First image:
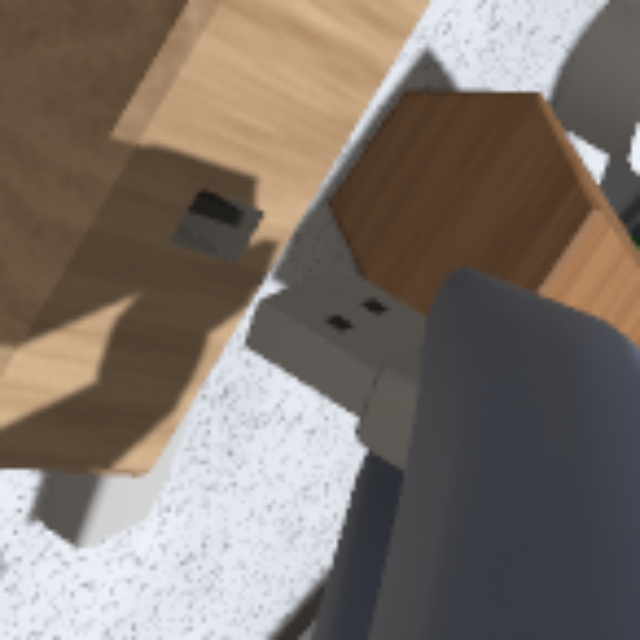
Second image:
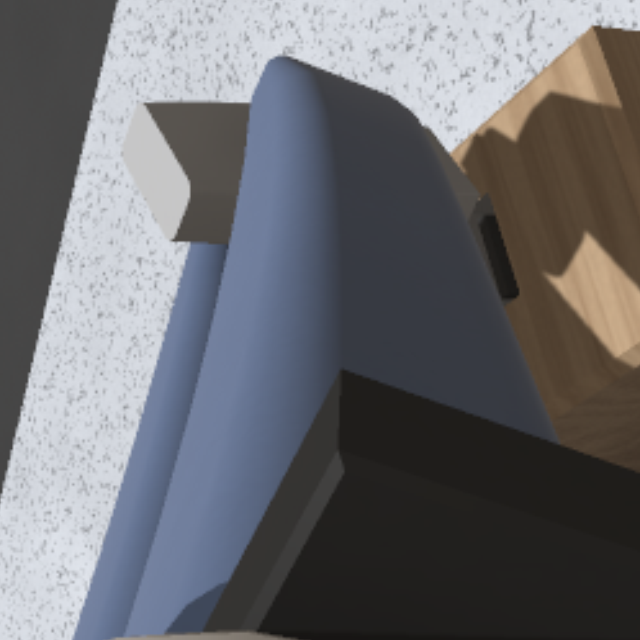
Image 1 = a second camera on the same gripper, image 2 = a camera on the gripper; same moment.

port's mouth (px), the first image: (219, 227)
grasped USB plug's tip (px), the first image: (292, 303)
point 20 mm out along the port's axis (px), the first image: (424, 361)
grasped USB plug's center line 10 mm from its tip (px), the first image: (392, 365)
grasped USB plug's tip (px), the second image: (447, 176)
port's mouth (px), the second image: (491, 252)
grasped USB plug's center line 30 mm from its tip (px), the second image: (196, 171)
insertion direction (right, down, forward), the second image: [0.82, 0.04, 0.58]
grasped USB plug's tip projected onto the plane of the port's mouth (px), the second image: (486, 178)
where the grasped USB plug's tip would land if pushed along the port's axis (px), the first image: (241, 270)

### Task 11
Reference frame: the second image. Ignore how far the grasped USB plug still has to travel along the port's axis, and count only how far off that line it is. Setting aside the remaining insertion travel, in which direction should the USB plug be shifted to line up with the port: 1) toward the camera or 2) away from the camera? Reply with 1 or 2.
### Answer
1

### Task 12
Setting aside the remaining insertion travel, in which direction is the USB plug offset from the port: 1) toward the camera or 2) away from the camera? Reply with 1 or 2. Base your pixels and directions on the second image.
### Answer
2

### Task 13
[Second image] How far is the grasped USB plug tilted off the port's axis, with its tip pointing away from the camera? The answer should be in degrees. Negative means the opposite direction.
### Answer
-1

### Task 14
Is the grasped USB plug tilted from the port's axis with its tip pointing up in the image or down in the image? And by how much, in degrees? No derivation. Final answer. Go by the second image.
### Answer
up, 1°

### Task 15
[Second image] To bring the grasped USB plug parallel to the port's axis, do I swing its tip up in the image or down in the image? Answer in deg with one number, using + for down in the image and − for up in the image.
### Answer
1

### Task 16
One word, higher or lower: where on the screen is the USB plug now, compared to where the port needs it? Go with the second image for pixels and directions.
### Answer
higher

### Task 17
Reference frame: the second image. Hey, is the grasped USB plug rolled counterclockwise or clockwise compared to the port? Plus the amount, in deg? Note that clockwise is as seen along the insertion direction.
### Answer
counterclockwise, 23°

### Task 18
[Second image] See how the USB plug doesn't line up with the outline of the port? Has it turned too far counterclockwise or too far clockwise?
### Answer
counterclockwise

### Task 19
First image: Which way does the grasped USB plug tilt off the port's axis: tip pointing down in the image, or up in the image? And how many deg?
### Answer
down, 1°
